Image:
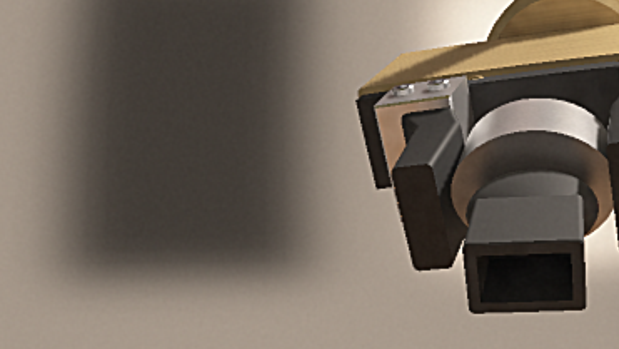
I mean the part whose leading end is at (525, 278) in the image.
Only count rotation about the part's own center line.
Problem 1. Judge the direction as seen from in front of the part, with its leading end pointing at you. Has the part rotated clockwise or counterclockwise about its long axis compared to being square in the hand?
Clockwise
